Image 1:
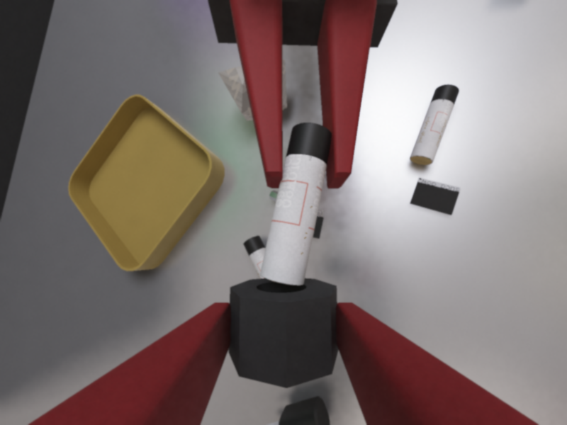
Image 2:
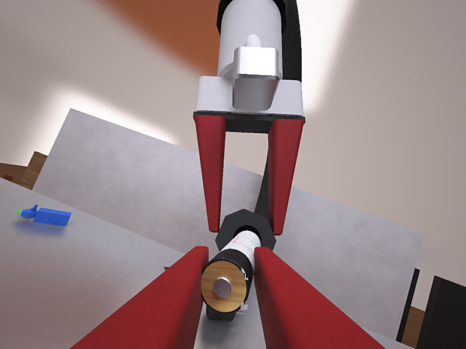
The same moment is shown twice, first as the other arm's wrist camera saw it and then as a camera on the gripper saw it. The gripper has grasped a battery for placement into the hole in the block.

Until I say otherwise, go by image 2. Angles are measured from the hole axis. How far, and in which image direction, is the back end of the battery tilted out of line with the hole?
12.3° to the left

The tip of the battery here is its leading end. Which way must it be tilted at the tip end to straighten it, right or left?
left

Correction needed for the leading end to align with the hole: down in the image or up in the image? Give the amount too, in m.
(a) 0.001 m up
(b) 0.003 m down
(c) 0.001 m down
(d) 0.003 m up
d

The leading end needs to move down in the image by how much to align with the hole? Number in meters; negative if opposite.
-0.003

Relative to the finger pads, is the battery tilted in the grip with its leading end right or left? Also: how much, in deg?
Right, 12.0°
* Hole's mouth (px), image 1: (281, 286)
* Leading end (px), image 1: (281, 279)
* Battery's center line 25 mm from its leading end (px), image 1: (293, 220)
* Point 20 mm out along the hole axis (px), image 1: (281, 236)
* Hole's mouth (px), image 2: (247, 239)
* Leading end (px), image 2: (247, 244)
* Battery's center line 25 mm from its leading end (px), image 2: (241, 254)
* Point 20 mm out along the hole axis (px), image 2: (249, 246)
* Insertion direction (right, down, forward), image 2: [-0.01, 0.16, 0.99]
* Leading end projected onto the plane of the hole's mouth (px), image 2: (246, 243)
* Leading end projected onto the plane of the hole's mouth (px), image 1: (281, 285)

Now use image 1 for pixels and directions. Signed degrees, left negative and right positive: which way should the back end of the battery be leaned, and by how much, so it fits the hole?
-12.2°

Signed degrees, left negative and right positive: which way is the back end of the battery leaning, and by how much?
+12.2°
